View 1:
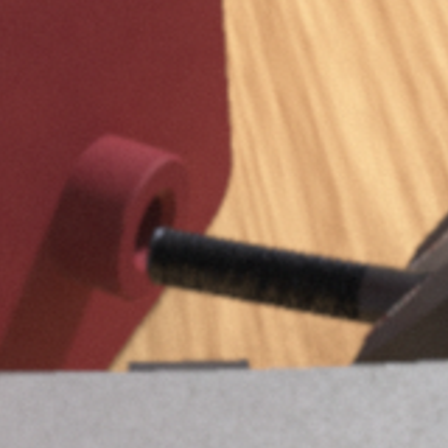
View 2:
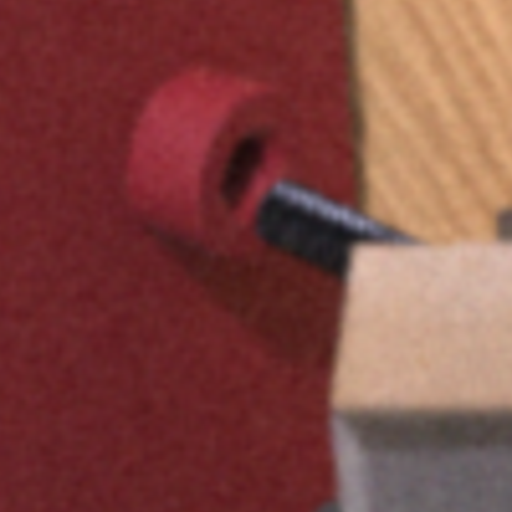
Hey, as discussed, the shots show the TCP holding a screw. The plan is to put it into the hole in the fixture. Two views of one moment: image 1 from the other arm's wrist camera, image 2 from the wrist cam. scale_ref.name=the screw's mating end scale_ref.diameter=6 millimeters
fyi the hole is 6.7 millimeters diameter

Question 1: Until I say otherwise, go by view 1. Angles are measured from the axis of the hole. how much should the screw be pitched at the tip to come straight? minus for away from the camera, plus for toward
+7°
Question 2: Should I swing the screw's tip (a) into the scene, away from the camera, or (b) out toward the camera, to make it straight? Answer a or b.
b
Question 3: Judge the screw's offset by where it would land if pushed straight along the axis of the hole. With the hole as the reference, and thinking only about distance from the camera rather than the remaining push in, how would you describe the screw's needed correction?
Further from the camera
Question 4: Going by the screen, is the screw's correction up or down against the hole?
The correction is up on the screen.
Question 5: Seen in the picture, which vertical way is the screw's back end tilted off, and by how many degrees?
Up, 7°
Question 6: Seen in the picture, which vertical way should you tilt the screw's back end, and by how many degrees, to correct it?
Down, 7°
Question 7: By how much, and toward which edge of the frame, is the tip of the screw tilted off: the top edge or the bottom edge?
7° toward the bottom edge
